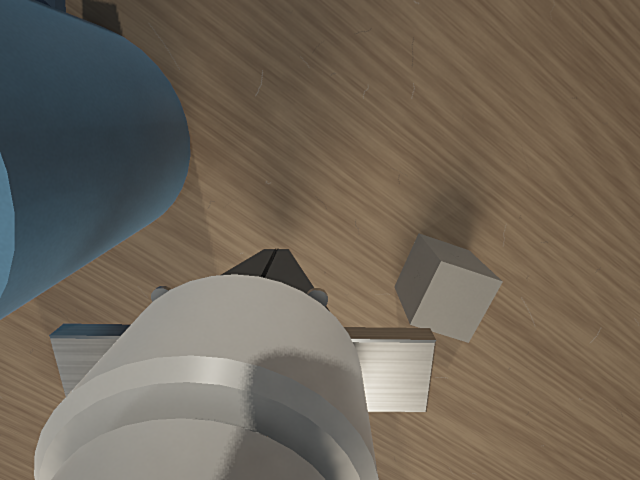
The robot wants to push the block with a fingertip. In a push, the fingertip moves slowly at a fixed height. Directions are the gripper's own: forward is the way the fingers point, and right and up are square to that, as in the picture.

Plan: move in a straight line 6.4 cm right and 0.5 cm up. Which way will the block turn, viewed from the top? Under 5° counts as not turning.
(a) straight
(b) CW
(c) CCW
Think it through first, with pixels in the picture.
The push goes from (277, 265) to (433, 256).
In the picture, it goes mostly right.
The center of mass is at (442, 284).
The push's line passes above the center of mass.
Pushing right, above the center of mass, turns it clockwise.
Answer: b

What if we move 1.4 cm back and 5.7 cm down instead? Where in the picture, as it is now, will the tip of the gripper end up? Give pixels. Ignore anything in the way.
(277, 400)

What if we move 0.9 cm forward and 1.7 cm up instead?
(278, 219)
